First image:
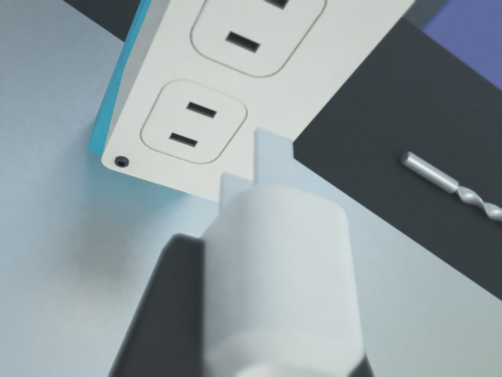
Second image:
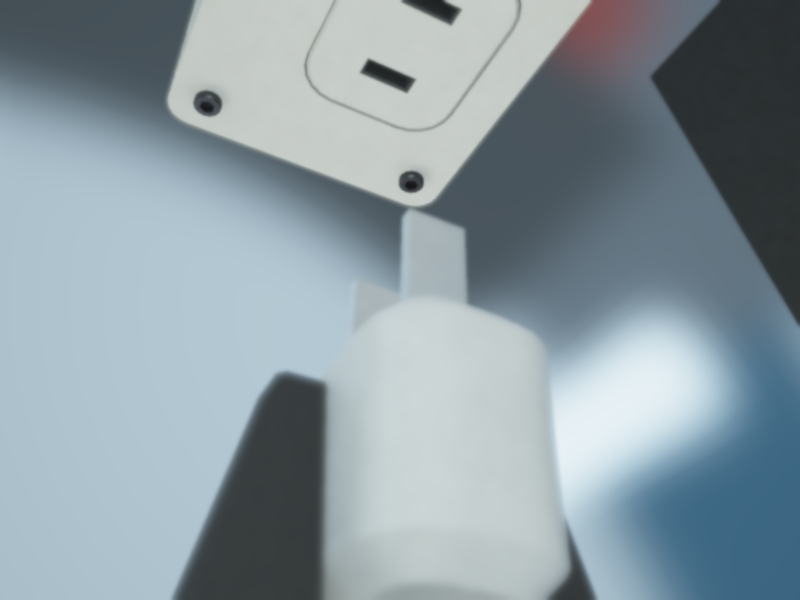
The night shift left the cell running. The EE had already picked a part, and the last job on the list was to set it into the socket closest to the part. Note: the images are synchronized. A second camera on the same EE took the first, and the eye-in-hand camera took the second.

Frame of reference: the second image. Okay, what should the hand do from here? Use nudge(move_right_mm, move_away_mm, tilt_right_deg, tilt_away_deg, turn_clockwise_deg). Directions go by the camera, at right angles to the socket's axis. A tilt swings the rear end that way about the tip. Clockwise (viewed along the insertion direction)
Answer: nudge(0.1, 0.2, 0, 0, 0)
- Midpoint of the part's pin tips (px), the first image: (254, 156)
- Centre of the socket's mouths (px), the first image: (256, 20)
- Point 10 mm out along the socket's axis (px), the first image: (255, 49)
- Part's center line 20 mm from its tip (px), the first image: (254, 260)
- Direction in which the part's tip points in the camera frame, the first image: [0.01, -0.80, 0.60]
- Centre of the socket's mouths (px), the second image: (409, 42)
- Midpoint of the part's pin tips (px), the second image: (404, 256)
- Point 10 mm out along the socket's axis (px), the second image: (408, 89)
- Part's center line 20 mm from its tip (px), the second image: (401, 419)
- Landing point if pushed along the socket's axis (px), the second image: (408, 40)
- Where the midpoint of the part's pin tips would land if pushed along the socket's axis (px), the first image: (256, 21)
